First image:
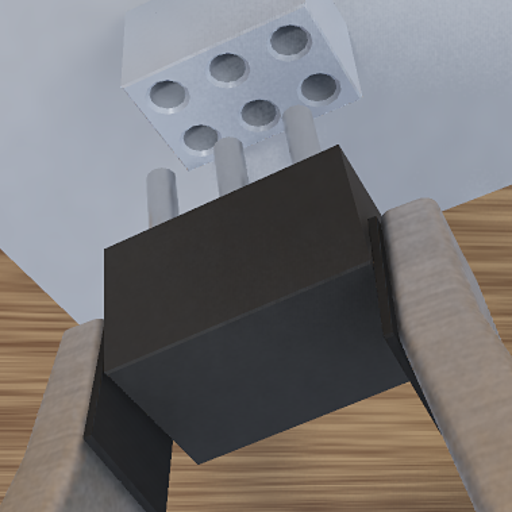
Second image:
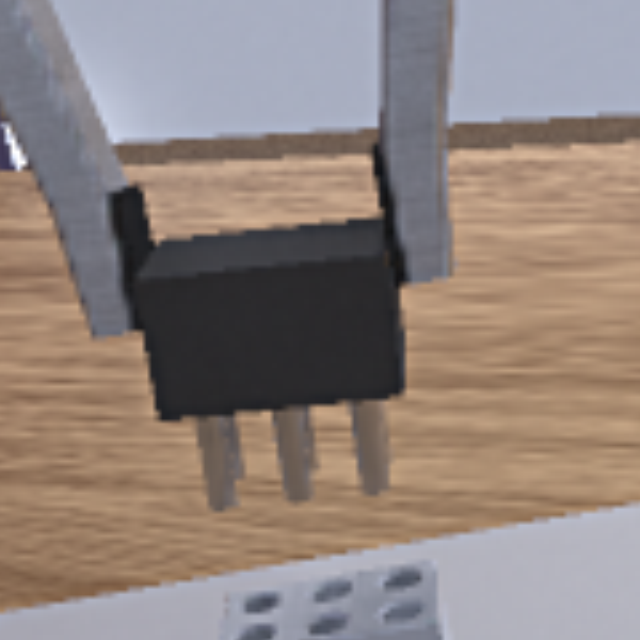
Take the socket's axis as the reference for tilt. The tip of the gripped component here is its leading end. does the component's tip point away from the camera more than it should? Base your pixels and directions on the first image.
yes
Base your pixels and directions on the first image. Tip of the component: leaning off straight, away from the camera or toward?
Away
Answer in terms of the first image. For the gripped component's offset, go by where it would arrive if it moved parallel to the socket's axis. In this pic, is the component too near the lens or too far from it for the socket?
Too near
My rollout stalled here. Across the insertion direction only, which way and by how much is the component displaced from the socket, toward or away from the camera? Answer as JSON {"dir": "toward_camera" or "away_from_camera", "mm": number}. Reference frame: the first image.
{"dir": "toward_camera", "mm": 1.5}
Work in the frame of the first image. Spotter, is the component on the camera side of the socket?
Yes
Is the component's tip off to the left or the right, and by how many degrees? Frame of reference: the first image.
The left, 3°
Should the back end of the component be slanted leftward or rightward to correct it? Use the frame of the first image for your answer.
It should be slanted leftward.
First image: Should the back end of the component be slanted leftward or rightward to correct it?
It should be slanted leftward.
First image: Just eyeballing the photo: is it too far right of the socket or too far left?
It's too far left.
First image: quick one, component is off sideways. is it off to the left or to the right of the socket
to the left
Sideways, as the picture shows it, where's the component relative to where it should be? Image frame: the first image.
Too far left
